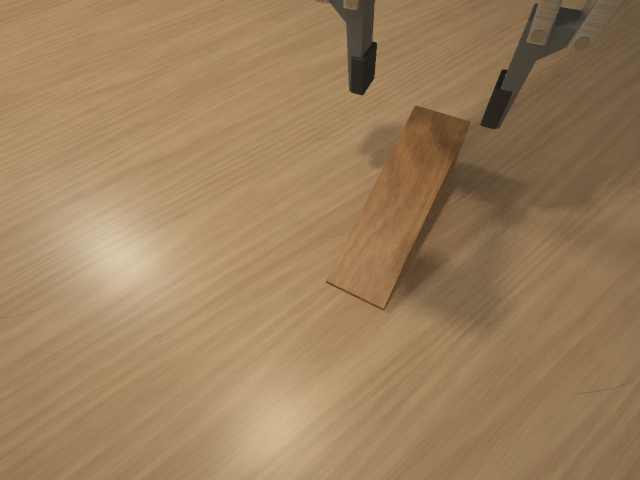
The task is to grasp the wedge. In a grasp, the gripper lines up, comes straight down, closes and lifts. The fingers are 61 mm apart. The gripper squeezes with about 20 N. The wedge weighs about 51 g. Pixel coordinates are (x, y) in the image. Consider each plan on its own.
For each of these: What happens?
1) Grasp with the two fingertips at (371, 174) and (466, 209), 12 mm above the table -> It's held firmly, and lifts cleanly.
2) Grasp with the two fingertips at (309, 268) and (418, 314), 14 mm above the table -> The fingers miss it, and close on air.
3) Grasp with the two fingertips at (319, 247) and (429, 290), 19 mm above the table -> The fingers miss it, and close on air.
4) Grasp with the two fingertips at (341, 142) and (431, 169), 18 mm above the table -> A finger hits the wedge on the way in.
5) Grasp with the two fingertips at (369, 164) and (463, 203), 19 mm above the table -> It's held firmly, and lifts cleanly.
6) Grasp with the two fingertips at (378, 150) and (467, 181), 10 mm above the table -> It's held firmly, and lifts cleanly.
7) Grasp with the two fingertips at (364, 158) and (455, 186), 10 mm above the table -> It's held firmly, and lifts cleanly.
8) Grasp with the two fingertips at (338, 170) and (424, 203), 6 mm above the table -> A finger hits the wedge on the way in.
